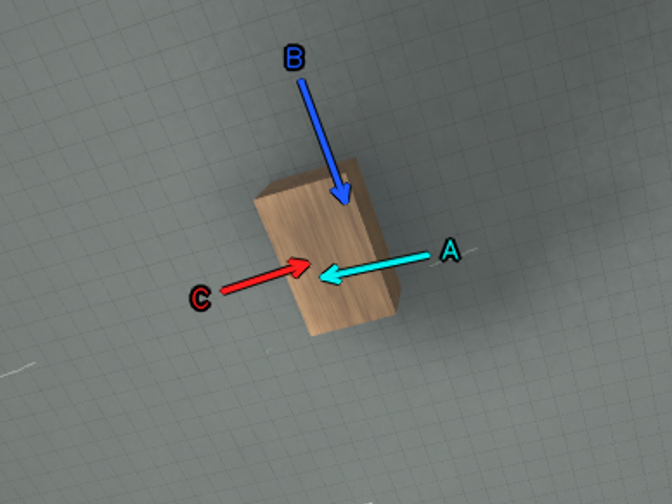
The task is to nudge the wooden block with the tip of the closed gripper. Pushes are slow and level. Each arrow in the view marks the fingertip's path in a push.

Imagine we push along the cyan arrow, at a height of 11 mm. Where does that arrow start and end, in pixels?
From [427, 255] to [323, 277]

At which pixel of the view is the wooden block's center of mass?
[333, 247]

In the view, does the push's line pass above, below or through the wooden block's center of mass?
Below it

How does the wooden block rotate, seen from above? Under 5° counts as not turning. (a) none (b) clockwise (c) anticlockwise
b
